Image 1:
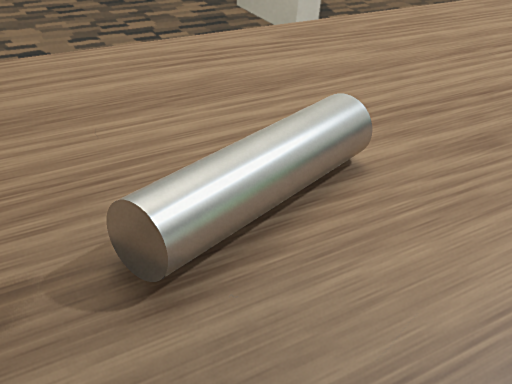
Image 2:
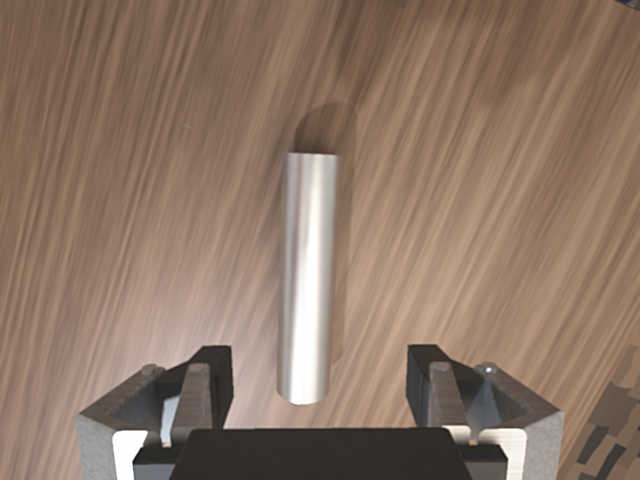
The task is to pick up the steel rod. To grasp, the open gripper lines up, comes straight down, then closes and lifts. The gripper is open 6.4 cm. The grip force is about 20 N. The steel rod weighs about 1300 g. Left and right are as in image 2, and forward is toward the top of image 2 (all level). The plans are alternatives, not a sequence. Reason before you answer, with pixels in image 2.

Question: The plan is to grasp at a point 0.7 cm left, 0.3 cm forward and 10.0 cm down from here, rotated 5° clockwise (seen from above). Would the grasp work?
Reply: Open fingertips: (254, 276) and (360, 284)
Their height above the table: 3.3 cm
Way in: clear.
The fingers overlap it by 0.3 cm from their tips.
They meet a corner or a slope.
That's too steep for friction to hold.
Answer: No.

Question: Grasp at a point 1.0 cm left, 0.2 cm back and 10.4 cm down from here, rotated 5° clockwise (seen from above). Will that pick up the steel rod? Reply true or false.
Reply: Open fingertips: (251, 281) and (354, 289)
Their height above the table: 2.8 cm
Way in: clear.
The fingers overlap it by 0.8 cm from their tips.
They meet a corner or a slope.
That's too steep for friction to hold.
Answer: false
